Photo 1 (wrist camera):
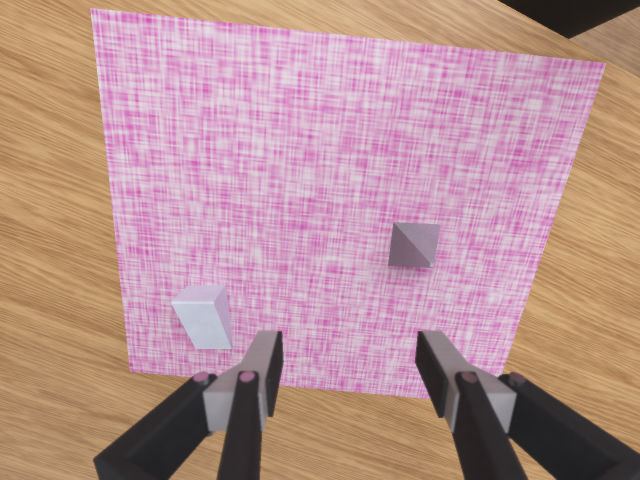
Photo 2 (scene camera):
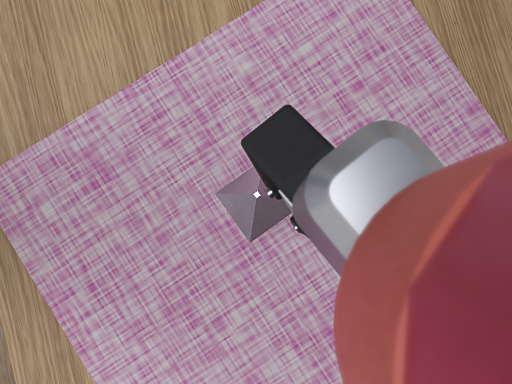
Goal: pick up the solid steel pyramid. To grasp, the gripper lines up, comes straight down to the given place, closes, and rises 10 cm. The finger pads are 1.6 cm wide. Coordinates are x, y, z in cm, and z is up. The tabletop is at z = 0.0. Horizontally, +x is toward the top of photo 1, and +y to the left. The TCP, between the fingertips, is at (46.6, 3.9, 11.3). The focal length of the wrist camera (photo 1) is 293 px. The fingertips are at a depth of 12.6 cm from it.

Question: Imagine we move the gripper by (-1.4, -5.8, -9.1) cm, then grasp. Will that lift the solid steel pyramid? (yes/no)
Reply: no
